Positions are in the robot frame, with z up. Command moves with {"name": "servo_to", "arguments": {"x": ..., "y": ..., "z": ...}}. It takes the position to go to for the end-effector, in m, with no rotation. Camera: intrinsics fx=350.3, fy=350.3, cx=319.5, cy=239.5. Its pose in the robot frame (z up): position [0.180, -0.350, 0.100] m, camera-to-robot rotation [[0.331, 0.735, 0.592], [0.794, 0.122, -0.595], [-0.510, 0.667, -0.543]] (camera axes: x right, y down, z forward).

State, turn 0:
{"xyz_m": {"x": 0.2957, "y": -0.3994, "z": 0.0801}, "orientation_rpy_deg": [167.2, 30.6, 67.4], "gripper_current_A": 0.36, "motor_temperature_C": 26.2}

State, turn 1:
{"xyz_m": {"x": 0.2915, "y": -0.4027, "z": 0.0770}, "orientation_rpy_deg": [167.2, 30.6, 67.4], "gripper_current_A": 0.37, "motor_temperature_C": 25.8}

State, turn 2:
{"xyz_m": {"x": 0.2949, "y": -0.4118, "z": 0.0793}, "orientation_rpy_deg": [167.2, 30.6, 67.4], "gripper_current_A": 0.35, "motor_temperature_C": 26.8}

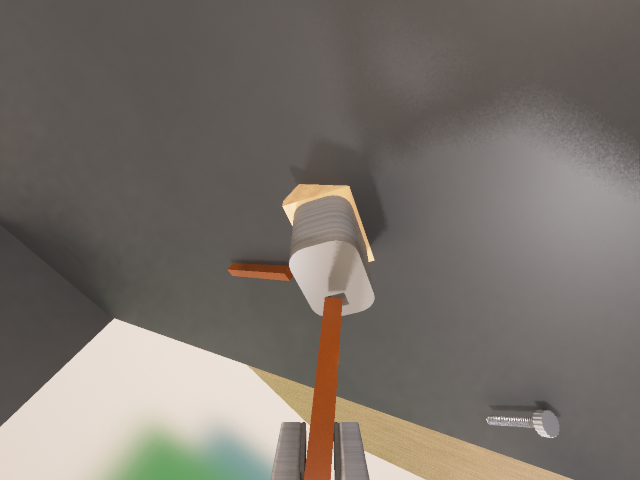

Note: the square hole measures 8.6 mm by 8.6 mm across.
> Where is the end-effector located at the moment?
{"x": 0.2949, "y": -0.4118, "z": 0.0793}
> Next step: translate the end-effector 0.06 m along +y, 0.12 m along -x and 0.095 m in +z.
{"name": "servo_to", "arguments": {"x": 0.1749, "y": -0.3518, "z": 0.1743}}
